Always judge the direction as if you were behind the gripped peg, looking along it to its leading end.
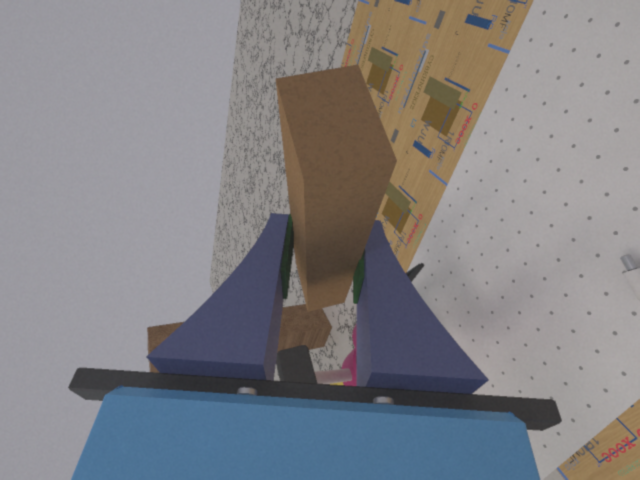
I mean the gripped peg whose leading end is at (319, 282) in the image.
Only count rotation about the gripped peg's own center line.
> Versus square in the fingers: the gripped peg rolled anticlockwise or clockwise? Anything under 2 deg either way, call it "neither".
anticlockwise
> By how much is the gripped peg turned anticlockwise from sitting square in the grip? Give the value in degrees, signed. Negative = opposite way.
18
